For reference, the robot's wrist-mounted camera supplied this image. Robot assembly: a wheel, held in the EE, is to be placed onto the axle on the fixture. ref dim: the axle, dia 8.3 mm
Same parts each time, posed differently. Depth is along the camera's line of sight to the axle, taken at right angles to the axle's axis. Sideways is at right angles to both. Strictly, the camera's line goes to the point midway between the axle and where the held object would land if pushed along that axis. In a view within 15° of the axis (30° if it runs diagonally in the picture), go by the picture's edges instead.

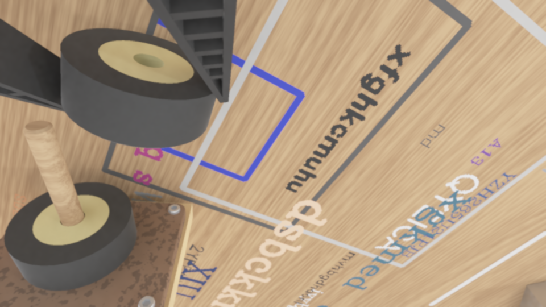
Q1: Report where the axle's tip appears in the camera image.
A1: (37, 125)
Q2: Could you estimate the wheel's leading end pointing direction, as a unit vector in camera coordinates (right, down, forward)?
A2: [-0.36, 0.77, 0.53]

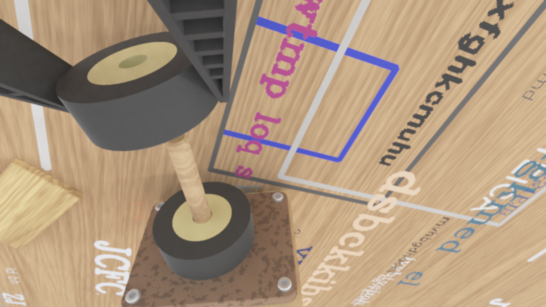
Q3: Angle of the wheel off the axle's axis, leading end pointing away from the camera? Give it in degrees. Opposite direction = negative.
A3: 0
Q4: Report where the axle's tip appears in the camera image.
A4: (175, 137)
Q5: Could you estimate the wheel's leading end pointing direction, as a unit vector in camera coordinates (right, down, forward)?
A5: [0.16, 0.73, 0.66]

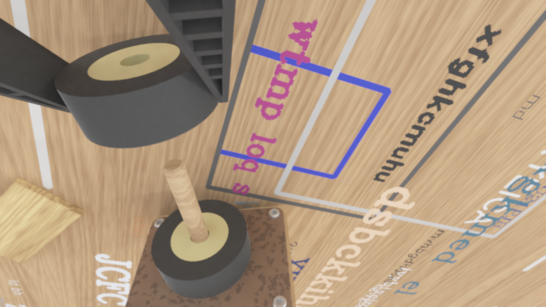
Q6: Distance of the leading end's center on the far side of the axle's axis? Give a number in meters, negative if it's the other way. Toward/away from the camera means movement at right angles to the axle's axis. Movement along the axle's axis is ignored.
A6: +0.0025
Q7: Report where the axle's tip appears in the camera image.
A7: (172, 164)
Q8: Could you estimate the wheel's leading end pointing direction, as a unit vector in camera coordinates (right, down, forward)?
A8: [0.10, 0.77, 0.63]

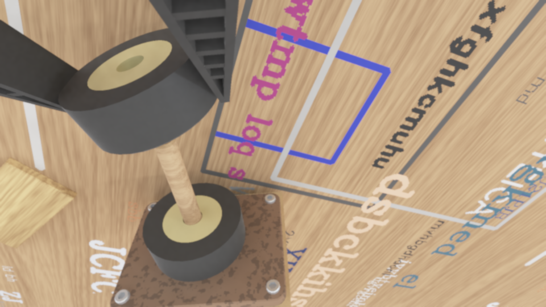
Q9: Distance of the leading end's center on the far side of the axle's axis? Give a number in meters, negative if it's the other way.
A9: -0.0013
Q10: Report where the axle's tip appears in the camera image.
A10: (163, 140)
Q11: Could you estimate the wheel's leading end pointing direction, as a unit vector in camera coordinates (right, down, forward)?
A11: [0.27, 0.68, 0.68]

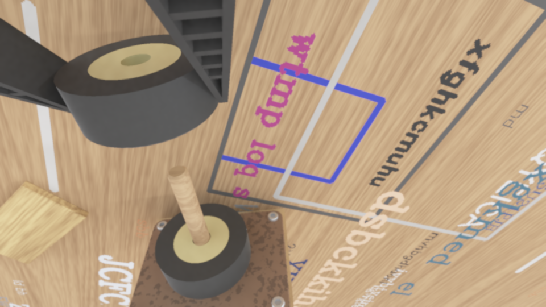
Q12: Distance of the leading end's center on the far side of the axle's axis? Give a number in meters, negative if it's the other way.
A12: 0.0000
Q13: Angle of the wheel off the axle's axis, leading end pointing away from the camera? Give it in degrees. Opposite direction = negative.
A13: 0
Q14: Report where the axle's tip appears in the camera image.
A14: (176, 171)
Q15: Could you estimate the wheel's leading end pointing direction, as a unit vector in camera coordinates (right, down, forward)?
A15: [0.07, 0.77, 0.63]
